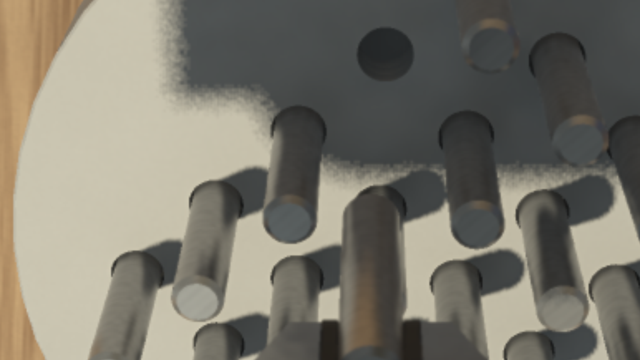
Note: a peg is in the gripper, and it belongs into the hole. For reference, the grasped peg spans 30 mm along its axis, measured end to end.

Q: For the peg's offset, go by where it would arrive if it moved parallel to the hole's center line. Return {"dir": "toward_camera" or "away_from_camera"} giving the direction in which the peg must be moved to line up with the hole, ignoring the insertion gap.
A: {"dir": "toward_camera"}
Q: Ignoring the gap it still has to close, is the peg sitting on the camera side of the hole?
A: No
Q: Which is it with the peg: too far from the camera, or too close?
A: Too far from the camera, 6.4 mm.
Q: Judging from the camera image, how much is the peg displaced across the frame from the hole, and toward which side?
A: 1.7 mm toward the left
